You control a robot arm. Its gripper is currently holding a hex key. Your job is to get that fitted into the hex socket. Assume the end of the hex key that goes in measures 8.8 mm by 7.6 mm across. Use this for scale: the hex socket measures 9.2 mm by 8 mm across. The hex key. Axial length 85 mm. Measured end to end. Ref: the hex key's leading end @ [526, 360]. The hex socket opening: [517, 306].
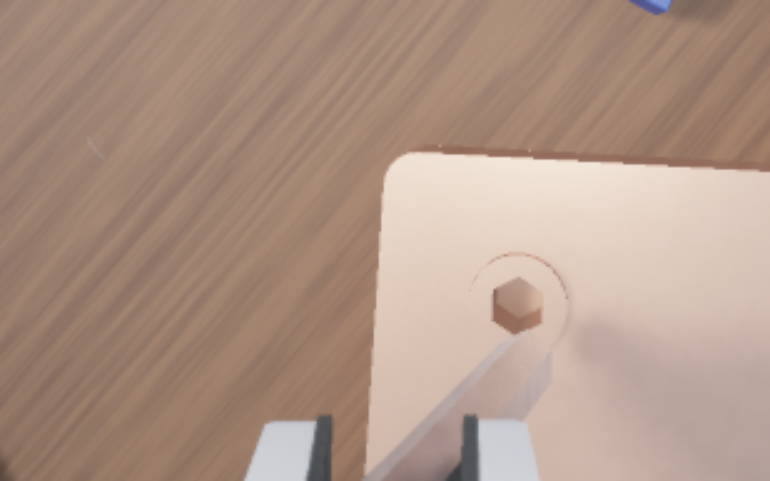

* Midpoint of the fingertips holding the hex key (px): [396, 453]
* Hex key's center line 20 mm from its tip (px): [484, 409]
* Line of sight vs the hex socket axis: 14°
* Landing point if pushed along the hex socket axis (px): [531, 328]

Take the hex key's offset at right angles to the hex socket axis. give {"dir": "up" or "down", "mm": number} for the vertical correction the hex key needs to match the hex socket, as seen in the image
{"dir": "up", "mm": 3.2}

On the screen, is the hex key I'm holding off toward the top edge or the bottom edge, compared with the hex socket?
bottom

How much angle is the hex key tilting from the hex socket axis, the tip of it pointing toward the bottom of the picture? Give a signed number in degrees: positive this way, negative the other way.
0

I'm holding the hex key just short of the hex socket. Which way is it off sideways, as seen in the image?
Right.

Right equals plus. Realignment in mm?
-2.2 mm

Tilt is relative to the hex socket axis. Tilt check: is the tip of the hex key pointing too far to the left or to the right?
right
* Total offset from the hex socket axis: 3.9 mm
